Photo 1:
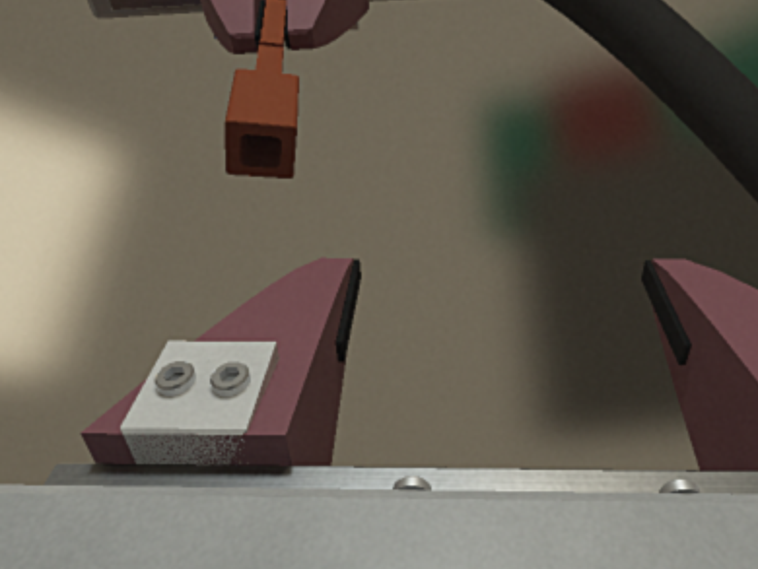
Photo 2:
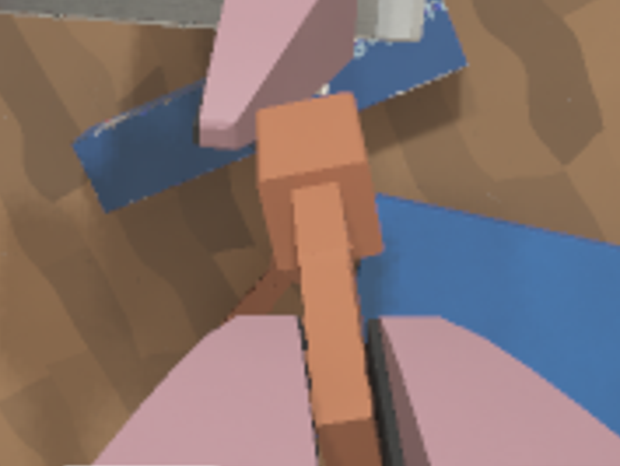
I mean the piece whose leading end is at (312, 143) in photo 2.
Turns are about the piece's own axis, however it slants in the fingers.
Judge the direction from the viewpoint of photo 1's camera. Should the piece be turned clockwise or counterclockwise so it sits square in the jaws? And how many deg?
12° counterclockwise
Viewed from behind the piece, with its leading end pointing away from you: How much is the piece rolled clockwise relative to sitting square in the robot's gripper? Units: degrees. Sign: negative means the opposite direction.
-12
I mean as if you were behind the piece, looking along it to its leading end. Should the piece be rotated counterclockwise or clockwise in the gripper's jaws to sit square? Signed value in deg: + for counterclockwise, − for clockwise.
-12
